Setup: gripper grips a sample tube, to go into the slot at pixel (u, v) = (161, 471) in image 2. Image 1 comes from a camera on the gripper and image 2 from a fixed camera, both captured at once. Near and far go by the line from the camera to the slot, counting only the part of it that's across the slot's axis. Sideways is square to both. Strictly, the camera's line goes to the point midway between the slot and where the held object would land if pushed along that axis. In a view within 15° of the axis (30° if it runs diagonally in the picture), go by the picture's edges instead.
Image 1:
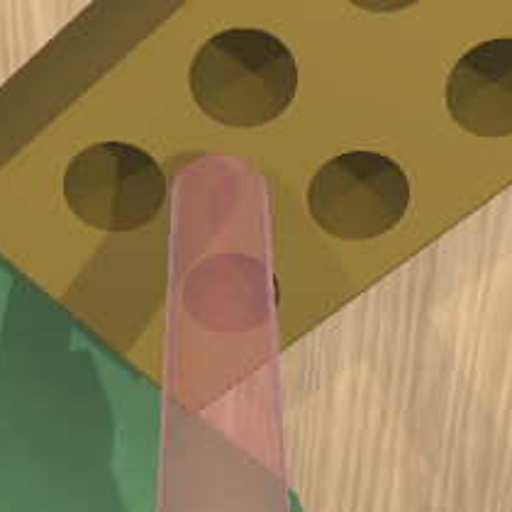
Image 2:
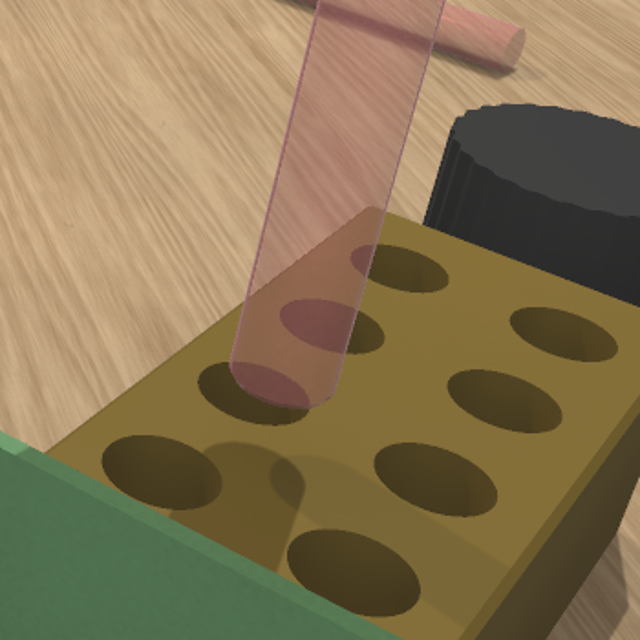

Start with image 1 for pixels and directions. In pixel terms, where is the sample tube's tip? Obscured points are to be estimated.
[219, 192]
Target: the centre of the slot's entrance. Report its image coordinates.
[114, 187]
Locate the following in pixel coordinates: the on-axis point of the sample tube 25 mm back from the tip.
[220, 285]
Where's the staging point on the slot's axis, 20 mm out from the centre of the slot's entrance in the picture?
[106, 255]
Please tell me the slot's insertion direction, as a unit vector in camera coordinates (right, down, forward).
[-0.01, -0.59, 0.81]
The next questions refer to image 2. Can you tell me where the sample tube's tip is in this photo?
[280, 381]
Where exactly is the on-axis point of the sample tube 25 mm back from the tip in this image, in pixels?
[322, 220]
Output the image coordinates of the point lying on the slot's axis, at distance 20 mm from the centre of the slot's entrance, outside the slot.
[190, 346]
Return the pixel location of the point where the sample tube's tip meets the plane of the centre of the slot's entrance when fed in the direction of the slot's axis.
[263, 447]
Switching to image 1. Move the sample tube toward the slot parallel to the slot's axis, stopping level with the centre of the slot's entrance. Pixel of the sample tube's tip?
[219, 157]
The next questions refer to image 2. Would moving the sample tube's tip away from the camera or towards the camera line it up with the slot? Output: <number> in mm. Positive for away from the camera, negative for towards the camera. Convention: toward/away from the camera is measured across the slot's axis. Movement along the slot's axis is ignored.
-12
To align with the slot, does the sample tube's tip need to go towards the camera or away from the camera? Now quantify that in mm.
12 mm towards
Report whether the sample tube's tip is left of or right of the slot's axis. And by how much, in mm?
12 mm right
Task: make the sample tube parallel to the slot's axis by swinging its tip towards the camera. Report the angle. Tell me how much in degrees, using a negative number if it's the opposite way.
0
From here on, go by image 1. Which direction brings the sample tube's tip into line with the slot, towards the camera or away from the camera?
away
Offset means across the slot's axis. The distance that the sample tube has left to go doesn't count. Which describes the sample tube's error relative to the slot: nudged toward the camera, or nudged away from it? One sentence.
It's nudged toward the camera.
